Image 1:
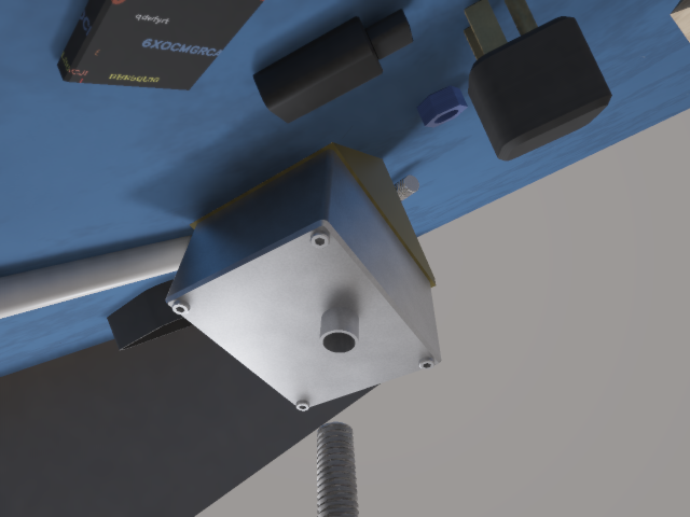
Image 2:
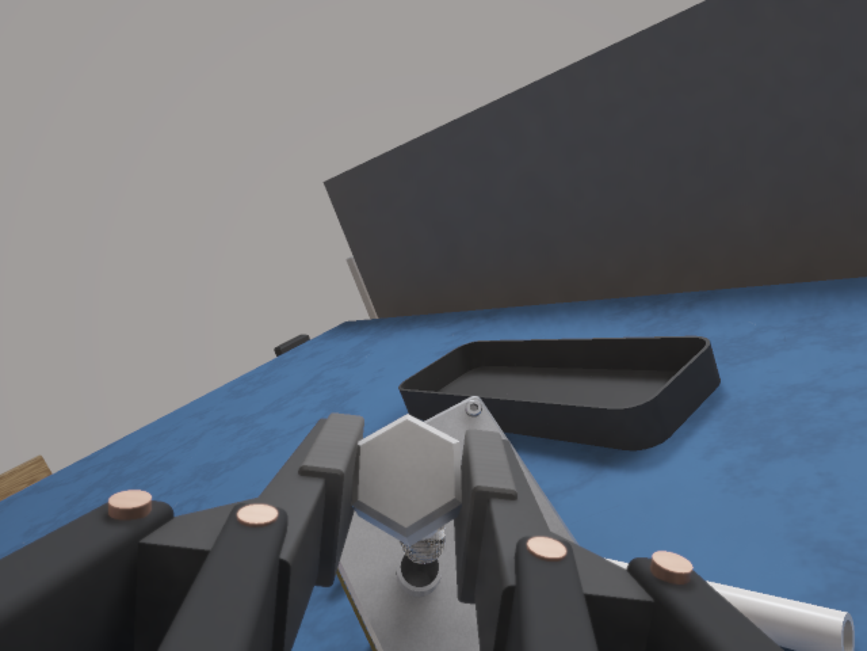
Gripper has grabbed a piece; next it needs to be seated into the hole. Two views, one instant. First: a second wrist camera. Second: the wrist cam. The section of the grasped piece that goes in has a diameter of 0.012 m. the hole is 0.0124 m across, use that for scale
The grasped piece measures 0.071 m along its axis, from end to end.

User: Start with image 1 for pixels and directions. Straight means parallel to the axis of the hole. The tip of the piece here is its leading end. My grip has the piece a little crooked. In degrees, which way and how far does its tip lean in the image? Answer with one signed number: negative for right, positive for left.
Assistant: 4°

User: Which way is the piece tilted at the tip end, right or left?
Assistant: Left

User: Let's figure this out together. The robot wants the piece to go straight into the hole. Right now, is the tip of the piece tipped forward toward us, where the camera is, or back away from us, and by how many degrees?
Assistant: Back away from us, 3 degrees.

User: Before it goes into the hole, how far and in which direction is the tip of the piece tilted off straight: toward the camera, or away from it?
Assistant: 3° away from the camera
